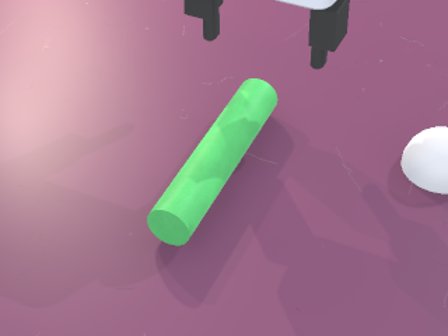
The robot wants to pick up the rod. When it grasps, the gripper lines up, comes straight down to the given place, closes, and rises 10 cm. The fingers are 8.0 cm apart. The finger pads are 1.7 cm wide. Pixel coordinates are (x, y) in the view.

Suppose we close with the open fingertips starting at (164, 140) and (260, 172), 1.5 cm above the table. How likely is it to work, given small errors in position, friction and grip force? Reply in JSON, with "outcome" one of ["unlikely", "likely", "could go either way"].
{"outcome": "likely"}
